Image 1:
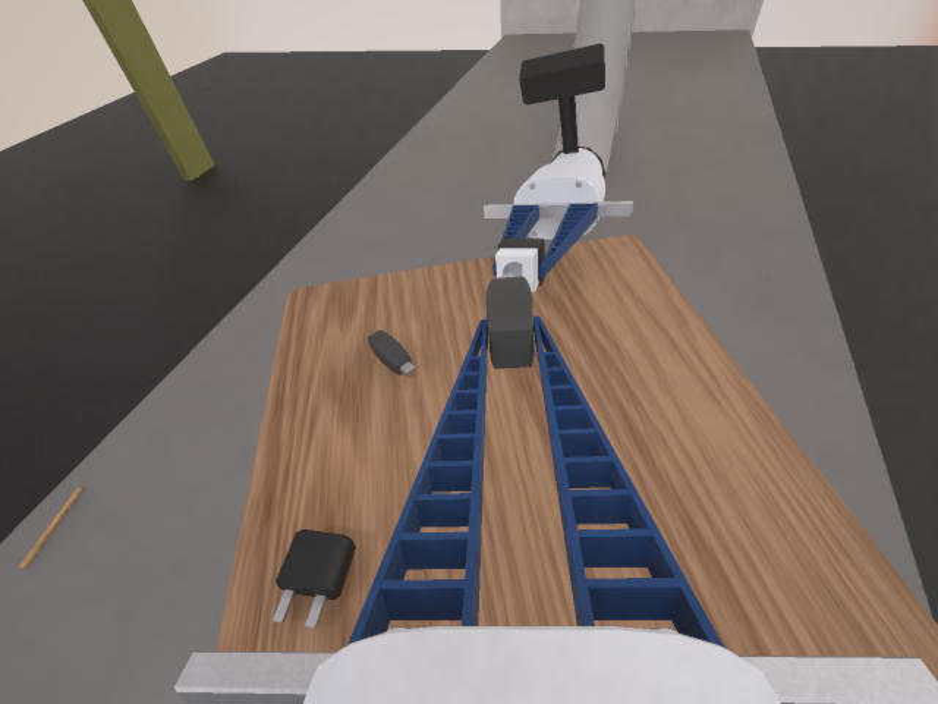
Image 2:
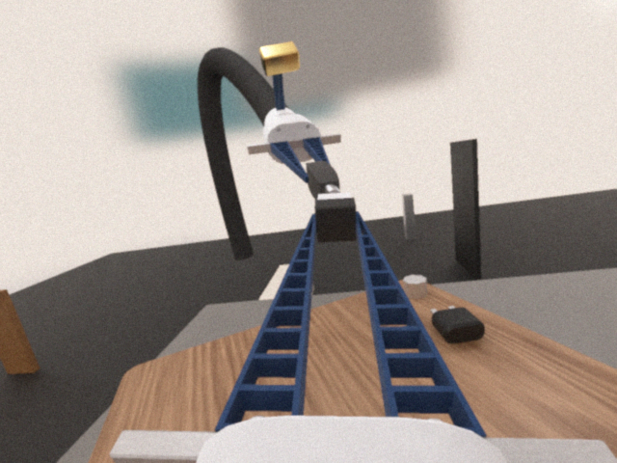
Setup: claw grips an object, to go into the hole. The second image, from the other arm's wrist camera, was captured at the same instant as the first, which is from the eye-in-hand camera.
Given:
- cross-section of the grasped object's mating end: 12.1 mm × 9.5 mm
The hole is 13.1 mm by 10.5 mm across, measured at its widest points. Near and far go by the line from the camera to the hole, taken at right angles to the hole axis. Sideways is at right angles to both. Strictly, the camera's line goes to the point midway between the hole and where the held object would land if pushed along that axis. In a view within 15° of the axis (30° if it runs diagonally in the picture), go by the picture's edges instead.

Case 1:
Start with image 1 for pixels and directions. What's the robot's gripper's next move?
Swing the object's tail end 12° left and 8° away from the camera, pivoting on its tip. Then guide it straight in.
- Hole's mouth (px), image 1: (515, 274)
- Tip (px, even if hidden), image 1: (508, 285)
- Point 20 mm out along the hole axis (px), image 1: (506, 289)
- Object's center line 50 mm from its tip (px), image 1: (510, 333)
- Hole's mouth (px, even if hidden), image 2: (334, 207)
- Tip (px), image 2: (334, 197)
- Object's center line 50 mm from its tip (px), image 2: (317, 175)
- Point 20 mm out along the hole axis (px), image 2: (333, 195)
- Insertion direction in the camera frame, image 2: [-0.05, 0.49, -0.87]
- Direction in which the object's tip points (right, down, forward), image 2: [0.20, 0.47, -0.86]
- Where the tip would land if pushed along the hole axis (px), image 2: (334, 207)
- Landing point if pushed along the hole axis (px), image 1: (514, 273)
